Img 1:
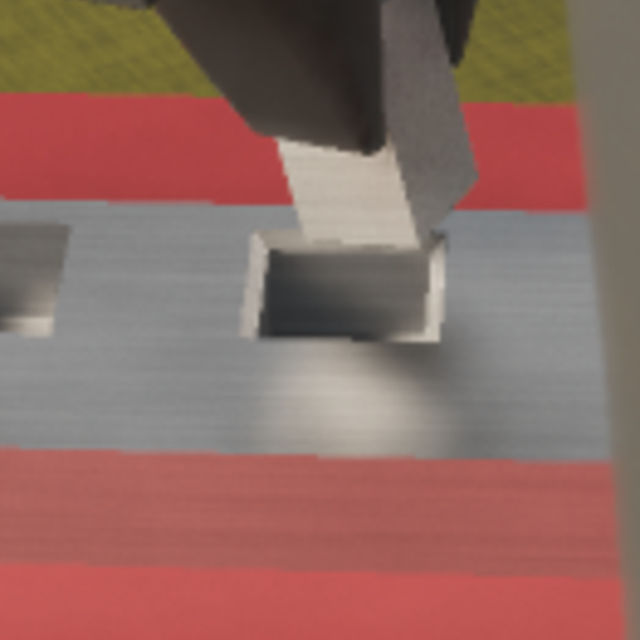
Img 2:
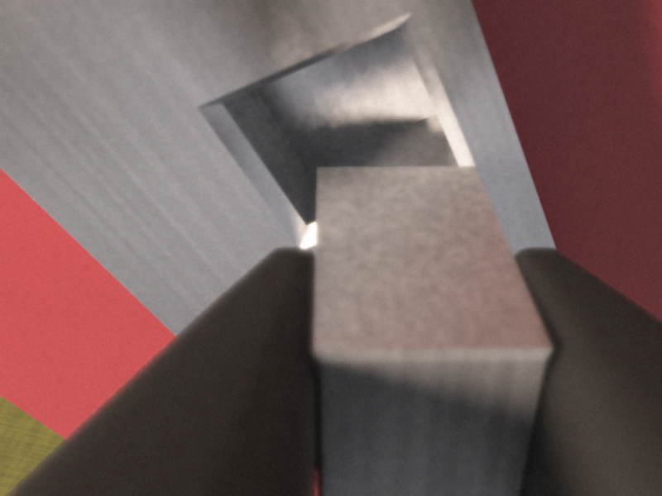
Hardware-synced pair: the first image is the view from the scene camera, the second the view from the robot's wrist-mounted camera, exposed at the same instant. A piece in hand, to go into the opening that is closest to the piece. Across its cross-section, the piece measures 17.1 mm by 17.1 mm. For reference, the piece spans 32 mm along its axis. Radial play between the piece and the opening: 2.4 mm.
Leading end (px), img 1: [393, 213]
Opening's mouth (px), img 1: [344, 284]
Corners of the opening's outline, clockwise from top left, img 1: [267, 237], [431, 241], [424, 333], [255, 329]
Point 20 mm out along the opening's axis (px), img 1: [342, 151]
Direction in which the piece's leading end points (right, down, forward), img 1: [0.22, 0.75, 0.62]
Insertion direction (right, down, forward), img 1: [-0.01, 0.72, 0.69]
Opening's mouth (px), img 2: [348, 147]
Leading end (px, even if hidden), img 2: [392, 232]
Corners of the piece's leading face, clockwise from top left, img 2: [322, 169], [468, 168], [455, 288], [324, 289]
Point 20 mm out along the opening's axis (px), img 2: [360, 270]
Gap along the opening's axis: 9.6 mm
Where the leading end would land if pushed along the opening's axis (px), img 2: [384, 178]
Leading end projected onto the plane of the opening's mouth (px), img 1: [394, 276]
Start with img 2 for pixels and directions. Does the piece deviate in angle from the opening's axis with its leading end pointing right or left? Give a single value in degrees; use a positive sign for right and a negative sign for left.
+0.2
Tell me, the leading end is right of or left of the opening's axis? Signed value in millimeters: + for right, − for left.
+3.9
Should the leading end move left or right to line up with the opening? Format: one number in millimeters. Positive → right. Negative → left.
-3.9
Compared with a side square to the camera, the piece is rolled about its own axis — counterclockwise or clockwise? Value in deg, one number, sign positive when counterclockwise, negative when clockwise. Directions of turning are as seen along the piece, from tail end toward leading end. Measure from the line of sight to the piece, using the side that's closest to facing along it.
-10.2
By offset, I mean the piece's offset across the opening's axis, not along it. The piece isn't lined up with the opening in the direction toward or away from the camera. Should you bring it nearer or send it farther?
Nearer
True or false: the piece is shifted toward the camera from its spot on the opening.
False
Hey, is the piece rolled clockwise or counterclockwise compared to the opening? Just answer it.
Clockwise
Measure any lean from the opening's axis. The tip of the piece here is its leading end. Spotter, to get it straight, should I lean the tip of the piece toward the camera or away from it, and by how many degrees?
Toward the camera, 14.1°
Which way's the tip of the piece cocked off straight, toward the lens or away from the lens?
Away
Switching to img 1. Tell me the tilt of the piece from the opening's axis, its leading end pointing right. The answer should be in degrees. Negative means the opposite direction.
+13.2
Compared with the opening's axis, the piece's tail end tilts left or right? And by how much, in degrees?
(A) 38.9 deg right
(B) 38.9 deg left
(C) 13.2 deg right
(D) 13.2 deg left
D
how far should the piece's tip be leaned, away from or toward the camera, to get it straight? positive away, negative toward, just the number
+4.9°
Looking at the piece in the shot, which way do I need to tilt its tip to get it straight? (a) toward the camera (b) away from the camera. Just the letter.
b
